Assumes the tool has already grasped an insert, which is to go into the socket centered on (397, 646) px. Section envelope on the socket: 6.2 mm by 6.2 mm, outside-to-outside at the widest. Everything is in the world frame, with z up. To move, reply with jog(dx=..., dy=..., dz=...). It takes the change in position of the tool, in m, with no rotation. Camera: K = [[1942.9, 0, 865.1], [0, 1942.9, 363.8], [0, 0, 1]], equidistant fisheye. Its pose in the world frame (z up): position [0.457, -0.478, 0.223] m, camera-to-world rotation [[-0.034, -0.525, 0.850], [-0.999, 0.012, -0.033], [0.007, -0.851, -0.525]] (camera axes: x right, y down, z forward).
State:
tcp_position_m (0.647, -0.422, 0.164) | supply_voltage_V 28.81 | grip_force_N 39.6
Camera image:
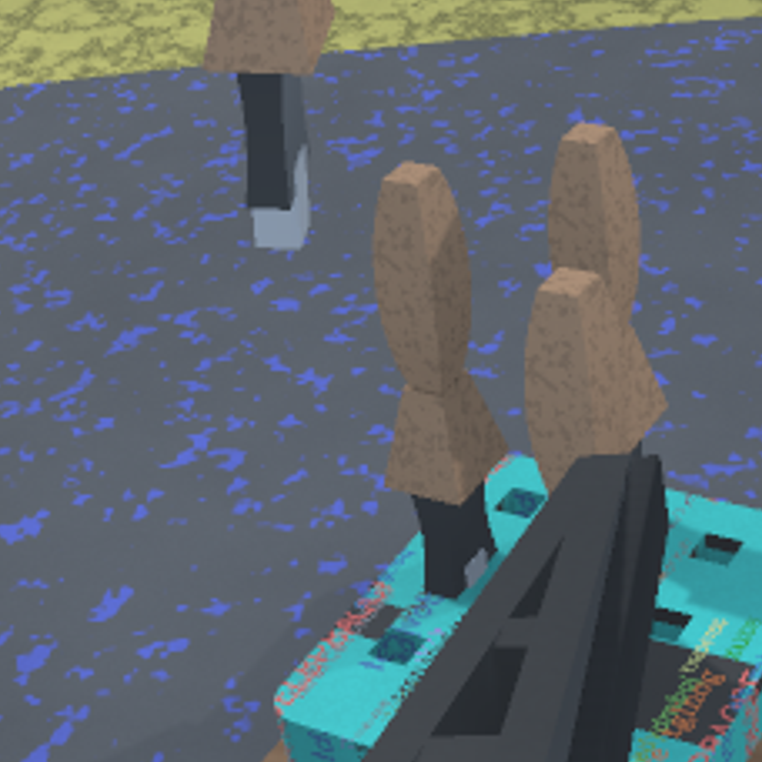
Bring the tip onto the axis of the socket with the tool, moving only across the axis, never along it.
jog(dx=0.005, dy=-0.004, dz=0.000)
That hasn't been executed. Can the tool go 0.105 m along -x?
jog(dx=-0.105, dy=0.000, dz=0.000)
